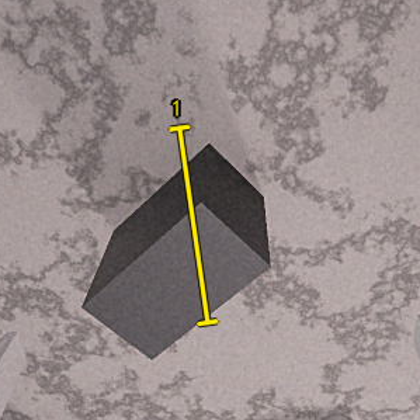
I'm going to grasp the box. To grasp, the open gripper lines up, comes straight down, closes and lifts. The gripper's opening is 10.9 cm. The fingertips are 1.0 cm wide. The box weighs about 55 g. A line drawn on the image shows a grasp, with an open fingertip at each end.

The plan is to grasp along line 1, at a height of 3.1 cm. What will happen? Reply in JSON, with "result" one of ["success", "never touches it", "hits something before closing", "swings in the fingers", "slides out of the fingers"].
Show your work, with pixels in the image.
Open fingertips: [179, 128] and [207, 322]
Way in: clear.
The fingers overlap it by 4.0 cm from their tips.
Width at the pads: 6.4 cm
Once gripped, the pads press on it about 15° from head-on.
Weight: about 55 g
Center of mass: [181, 246], 0.8 cm horizontally from the middle of where it's gripped
The pads can hold that.
Answer: {"result": "success"}
